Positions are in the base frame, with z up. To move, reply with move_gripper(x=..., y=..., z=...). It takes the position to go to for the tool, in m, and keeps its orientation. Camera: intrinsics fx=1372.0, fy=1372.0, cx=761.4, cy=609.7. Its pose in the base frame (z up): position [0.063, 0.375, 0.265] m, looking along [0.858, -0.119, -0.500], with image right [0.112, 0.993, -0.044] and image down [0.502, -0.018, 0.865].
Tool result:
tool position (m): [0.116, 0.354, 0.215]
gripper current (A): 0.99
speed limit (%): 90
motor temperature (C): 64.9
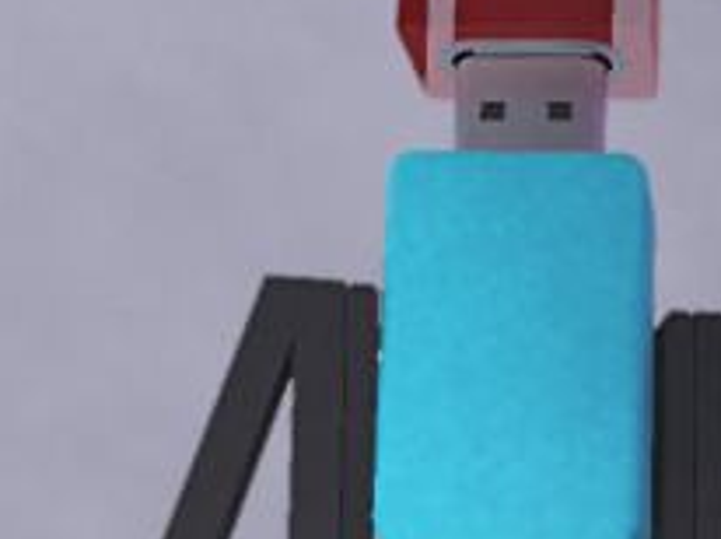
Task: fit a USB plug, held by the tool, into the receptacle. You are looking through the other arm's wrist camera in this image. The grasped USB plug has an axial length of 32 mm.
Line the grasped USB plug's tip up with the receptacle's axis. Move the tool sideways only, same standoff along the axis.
move_gripper(x=0.116, y=0.354, z=0.215)
